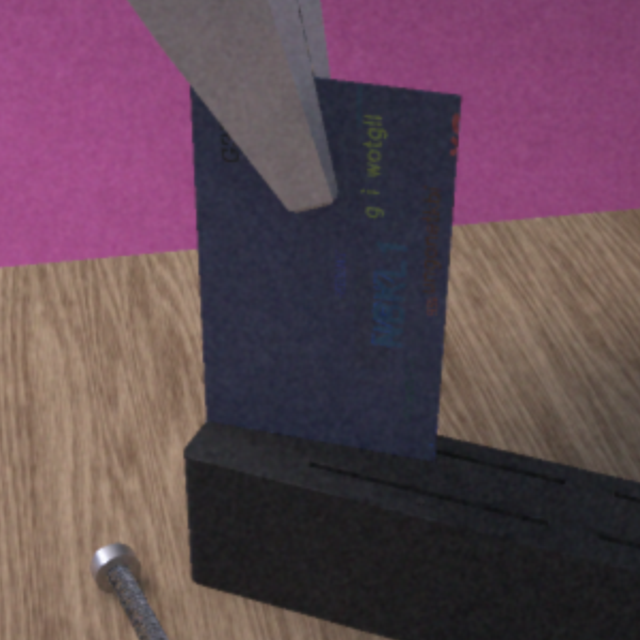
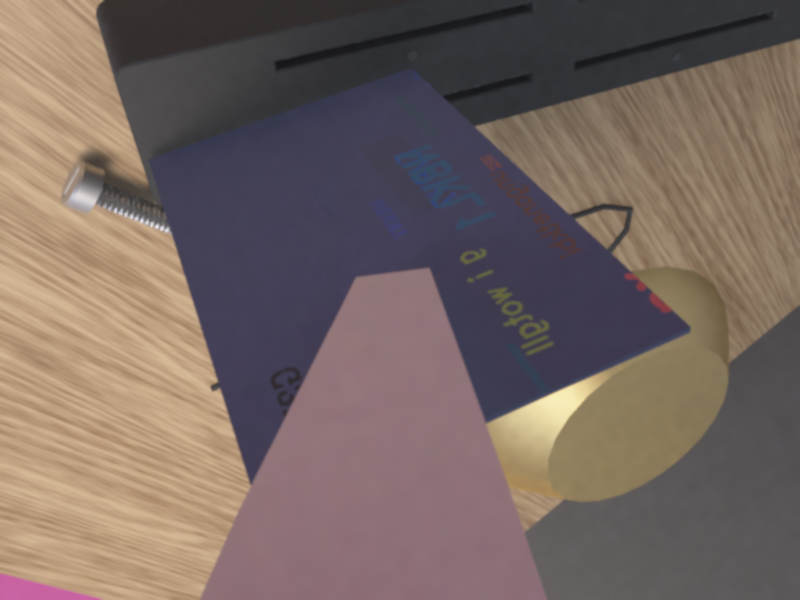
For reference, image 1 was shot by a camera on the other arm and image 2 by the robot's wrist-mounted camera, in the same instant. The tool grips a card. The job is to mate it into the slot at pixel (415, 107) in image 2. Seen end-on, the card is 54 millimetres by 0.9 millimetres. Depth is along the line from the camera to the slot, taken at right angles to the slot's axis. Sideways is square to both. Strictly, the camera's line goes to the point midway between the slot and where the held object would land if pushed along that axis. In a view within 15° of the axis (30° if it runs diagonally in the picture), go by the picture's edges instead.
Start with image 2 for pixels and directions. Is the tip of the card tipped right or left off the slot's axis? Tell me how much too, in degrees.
0°

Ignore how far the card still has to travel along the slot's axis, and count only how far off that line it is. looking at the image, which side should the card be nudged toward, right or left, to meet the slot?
right

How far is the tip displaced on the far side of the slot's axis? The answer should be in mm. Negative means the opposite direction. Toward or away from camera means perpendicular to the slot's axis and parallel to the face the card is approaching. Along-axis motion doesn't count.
-19.5

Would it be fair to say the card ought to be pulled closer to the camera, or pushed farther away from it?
pushed

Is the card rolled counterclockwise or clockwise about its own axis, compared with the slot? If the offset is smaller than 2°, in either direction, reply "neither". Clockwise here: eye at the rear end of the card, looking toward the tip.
counterclockwise
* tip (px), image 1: [318, 440]
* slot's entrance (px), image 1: [426, 491]
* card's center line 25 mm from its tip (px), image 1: [319, 347]
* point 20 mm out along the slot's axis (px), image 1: [431, 417]
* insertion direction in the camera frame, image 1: [-0.01, 0.80, 0.60]
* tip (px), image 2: [284, 113]
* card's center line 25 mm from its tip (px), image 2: [323, 173]
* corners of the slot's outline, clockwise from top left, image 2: [292, 134], [528, 74], [528, 81], [293, 142]
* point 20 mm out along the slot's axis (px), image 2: [456, 148]
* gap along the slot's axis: 1.7 mm
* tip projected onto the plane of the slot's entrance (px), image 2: [282, 110]
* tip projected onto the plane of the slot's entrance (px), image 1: [318, 446]
